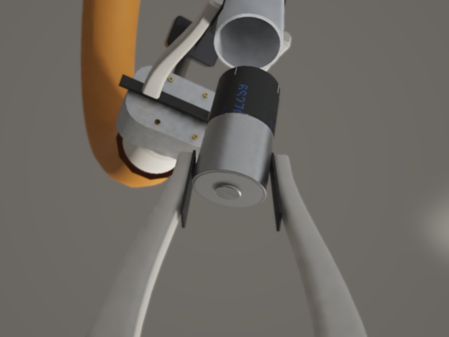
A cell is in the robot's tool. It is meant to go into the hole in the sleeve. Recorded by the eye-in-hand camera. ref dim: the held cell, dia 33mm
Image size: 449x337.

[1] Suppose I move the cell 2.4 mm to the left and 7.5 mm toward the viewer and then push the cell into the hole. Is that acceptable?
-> No. Tilt the cell's rear end 4.6° to the right, pivoting on its leading end. Then make that move, and slide it straight in.
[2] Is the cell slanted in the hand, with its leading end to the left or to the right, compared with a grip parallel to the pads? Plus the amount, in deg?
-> right, 8.2°
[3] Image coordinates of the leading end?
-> x=248, y=90
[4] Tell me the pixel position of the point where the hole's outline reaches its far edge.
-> x=246, y=69
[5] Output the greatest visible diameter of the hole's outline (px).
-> 63 px
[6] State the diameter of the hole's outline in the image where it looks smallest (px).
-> 53 px
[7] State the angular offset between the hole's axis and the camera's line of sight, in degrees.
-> 37.8°
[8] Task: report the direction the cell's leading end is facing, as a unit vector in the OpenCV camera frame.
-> [0.18, -0.83, 0.52]
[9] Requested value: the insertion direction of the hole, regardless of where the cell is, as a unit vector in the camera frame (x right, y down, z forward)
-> [0.10, -0.84, 0.54]
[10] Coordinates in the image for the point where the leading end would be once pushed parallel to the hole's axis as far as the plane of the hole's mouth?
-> x=251, y=56
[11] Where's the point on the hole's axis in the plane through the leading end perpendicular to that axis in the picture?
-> x=245, y=78
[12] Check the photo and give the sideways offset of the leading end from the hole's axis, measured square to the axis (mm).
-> 7.9 mm
